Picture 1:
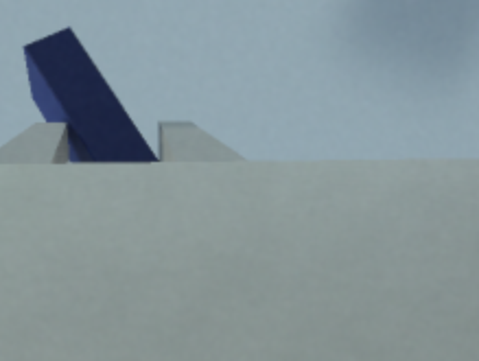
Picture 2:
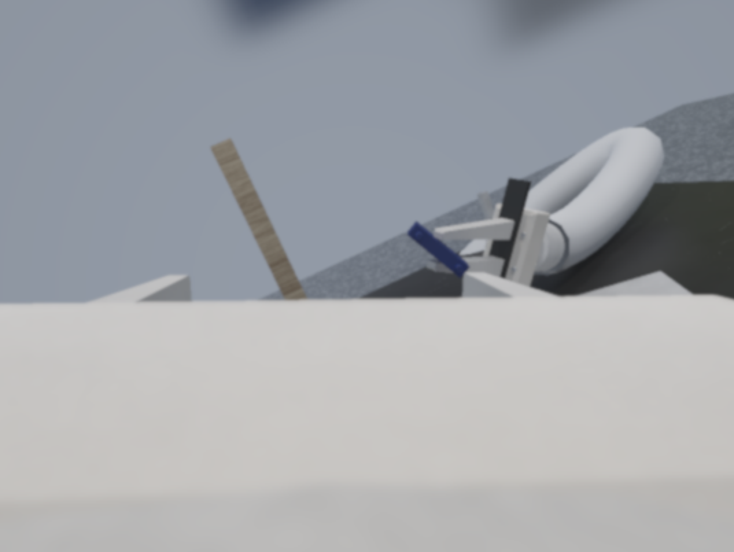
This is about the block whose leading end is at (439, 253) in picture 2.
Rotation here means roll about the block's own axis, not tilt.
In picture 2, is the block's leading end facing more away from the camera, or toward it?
Toward
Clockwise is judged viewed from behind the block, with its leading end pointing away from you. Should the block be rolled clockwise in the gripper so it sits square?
Yes
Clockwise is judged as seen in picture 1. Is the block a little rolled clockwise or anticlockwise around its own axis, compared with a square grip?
Anticlockwise
